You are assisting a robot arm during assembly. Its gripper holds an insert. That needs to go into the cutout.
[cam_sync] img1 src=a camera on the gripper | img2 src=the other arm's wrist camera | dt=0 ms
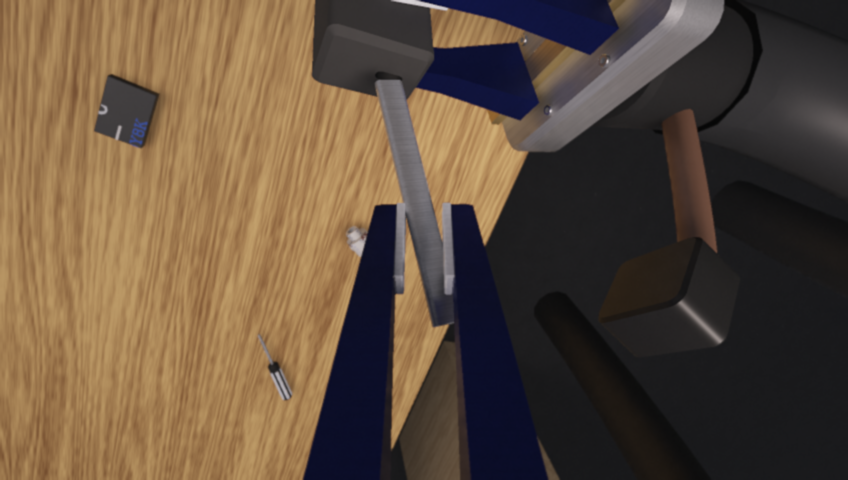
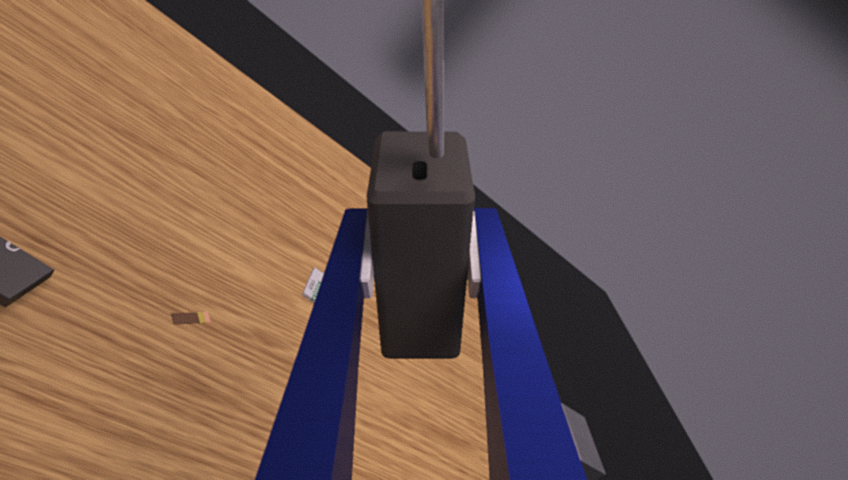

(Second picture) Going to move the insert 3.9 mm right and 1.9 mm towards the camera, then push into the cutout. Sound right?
No. That move goes the wrong way. Swing the insert's back end 2° right and 12° away from the camera, pivoting on its tip. Twist it 5° clockwise, as seen from its back end. Move the insert 3.9 mm left and 1.9 mm towards the camera. Then slide it straight in.
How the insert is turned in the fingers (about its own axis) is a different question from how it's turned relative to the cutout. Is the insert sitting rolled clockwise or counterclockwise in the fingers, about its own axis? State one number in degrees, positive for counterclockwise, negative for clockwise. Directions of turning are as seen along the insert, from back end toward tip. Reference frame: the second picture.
-21
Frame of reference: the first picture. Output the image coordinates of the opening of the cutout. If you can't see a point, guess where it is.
[388, 77]
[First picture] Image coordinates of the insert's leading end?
[388, 82]
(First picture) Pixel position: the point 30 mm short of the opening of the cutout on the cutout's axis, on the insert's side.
[391, 154]
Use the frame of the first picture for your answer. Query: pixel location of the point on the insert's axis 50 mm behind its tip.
[423, 228]
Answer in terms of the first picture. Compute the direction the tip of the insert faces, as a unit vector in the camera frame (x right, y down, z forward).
[-0.23, -0.95, 0.23]
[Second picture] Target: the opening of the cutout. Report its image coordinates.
[419, 170]
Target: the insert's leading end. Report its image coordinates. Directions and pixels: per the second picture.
[435, 146]
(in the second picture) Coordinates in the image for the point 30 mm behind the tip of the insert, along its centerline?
[432, 31]
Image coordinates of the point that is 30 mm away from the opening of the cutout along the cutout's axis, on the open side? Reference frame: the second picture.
[419, 49]
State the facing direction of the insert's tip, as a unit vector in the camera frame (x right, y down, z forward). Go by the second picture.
[0.04, 0.61, 0.79]
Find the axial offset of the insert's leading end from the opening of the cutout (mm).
5.7 mm
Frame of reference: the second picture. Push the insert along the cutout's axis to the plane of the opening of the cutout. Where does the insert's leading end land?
[434, 166]
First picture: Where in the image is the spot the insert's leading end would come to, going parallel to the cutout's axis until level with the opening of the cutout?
[387, 68]
